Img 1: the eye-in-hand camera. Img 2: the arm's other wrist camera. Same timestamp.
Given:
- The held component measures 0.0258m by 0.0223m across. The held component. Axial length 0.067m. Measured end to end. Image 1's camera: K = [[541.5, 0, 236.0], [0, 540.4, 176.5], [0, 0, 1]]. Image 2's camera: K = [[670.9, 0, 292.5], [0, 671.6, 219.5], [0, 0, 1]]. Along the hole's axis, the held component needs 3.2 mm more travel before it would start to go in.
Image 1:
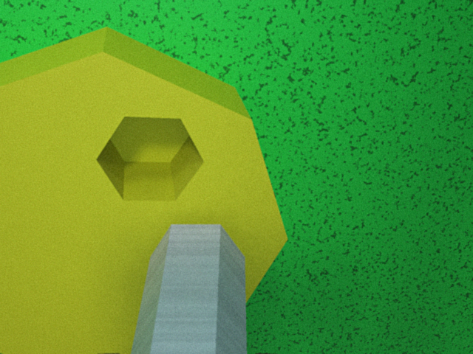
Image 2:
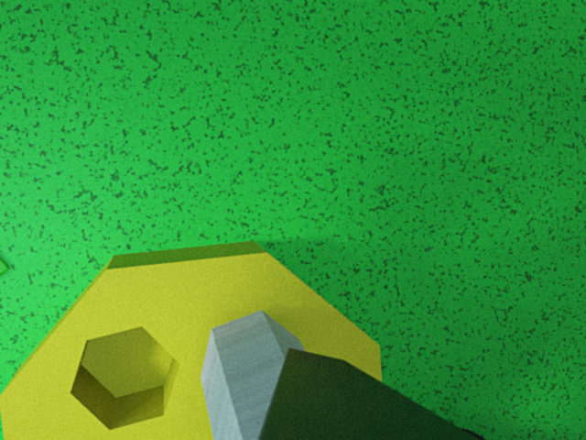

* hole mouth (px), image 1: [151, 160]
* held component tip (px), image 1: [197, 256]
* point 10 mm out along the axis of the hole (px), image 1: [152, 179]
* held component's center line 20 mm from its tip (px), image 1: [192, 311]
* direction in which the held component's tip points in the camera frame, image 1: [0.00, -0.54, 0.84]
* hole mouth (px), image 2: [125, 378]
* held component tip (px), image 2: [250, 358]
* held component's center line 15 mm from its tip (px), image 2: [261, 388]
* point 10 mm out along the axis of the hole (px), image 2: [123, 392]
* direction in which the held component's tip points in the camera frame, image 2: [-0.23, -0.27, 0.94]
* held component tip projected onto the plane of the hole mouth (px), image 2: [248, 354]
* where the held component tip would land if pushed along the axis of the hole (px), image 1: [196, 250]
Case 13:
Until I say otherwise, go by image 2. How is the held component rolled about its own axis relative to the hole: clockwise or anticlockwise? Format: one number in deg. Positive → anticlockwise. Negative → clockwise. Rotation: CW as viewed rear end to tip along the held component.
7
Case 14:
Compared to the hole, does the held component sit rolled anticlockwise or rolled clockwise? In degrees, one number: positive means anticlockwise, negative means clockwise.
7
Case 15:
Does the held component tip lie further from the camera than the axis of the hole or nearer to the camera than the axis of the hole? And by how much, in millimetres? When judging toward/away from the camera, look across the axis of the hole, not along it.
nearer, 1 mm
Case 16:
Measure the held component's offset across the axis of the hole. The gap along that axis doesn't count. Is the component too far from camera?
No
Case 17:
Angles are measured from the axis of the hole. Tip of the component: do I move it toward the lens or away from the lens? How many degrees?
Away from the lens, 11°
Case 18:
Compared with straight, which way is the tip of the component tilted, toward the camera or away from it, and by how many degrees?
Toward the camera, 11°
